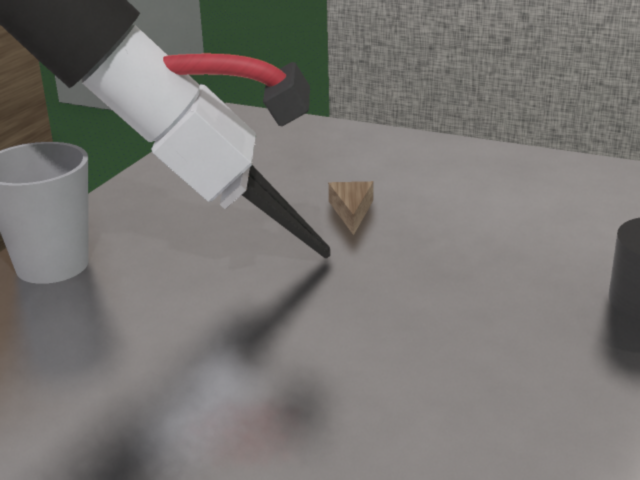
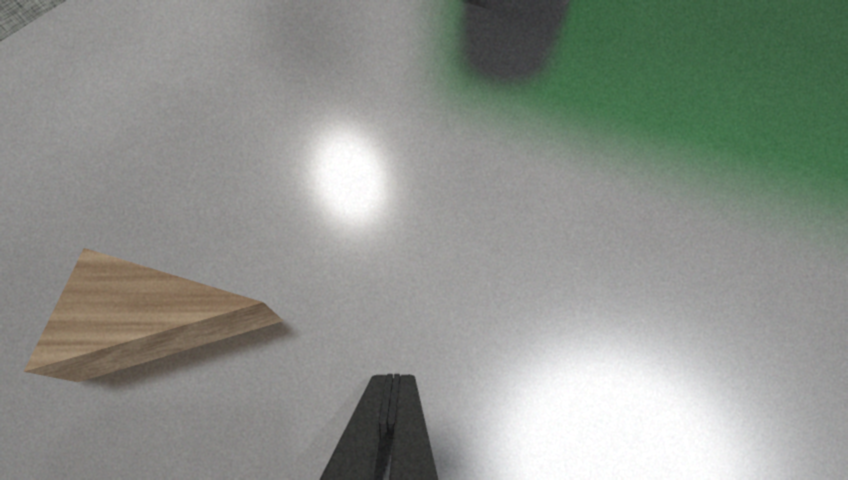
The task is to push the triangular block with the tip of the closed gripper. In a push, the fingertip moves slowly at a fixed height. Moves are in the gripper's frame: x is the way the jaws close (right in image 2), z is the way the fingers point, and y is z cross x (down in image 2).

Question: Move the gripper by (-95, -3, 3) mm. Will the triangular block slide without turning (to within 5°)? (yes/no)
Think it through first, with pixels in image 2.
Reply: The push goes from (393, 380) to (89, 369).
In image 2, it goes mostly left.
The center of mass is at (145, 313). Projected to the push's height, it's at (153, 317).
The push's line passes below the center of mass.
Pushing left, below the center of mass, turns it clockwise.
Answer: no
